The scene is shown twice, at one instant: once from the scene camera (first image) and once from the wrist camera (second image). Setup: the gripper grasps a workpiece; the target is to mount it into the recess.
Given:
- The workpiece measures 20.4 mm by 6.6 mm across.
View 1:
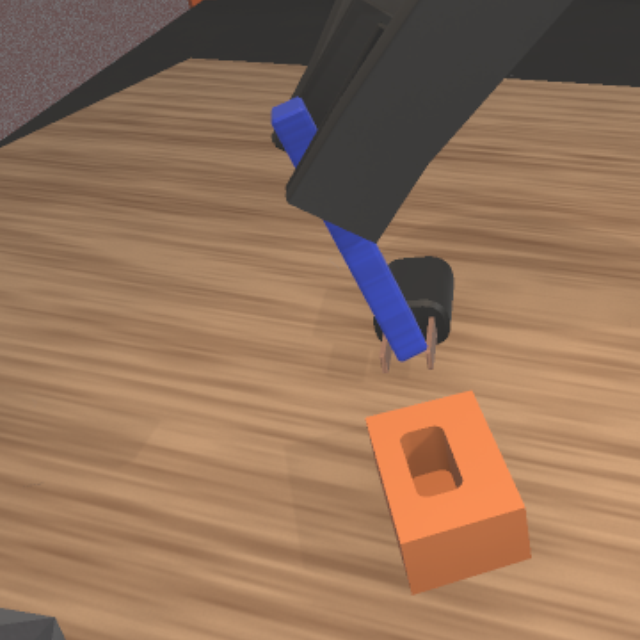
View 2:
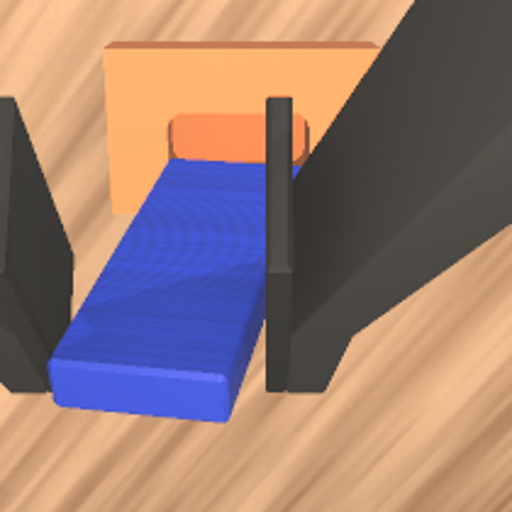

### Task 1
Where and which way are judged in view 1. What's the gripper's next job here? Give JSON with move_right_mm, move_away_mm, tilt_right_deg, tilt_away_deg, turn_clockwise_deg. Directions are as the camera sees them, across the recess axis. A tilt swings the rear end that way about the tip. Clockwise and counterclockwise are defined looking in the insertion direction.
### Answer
{"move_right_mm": 0.0, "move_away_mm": -0.1, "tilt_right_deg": 16, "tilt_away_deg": -11, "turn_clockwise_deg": 0}
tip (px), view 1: (408, 340)
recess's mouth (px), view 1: (430, 459)
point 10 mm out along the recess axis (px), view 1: (424, 426)
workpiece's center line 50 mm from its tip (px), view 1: (294, 123)
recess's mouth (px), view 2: (238, 144)
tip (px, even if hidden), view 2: (237, 181)
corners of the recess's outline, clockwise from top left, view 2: (166, 113), (309, 112), (308, 175), (168, 176)
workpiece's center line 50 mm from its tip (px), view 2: (144, 377)
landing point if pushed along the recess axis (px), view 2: (237, 145)
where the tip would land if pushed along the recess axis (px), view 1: (430, 459)
